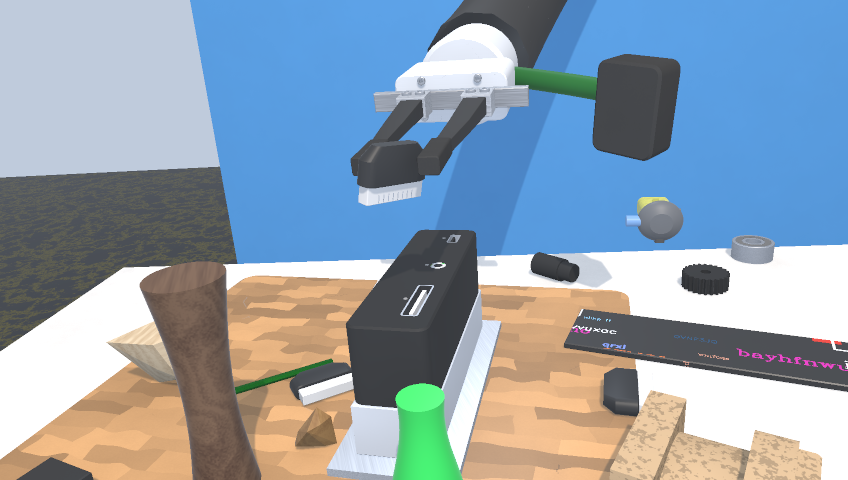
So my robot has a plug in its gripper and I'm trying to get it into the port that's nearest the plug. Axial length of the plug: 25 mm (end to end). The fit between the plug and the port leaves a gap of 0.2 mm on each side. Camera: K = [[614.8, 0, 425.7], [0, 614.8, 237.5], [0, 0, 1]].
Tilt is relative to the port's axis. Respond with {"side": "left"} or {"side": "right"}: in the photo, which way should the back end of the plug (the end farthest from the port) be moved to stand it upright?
{"side": "left"}
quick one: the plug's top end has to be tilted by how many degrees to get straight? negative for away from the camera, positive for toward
-2°
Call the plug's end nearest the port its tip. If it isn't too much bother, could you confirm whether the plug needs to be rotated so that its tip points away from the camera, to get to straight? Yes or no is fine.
No
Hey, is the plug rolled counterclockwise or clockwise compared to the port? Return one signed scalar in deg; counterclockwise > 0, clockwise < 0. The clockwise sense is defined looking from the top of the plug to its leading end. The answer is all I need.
-32
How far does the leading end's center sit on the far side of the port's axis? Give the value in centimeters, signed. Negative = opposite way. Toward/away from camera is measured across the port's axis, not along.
-0.15
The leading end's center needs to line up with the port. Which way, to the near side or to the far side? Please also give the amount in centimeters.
0.15 cm to the far side
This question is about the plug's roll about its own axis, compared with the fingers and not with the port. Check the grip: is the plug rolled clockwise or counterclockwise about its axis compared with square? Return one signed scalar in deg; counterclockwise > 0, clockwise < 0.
-31
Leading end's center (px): (390, 199)
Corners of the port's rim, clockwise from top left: (419, 285), (432, 285), (415, 315), (401, 314)
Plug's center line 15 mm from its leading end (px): (393, 166)
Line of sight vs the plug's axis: 73°
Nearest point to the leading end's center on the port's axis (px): (409, 196)
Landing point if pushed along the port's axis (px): (399, 302)
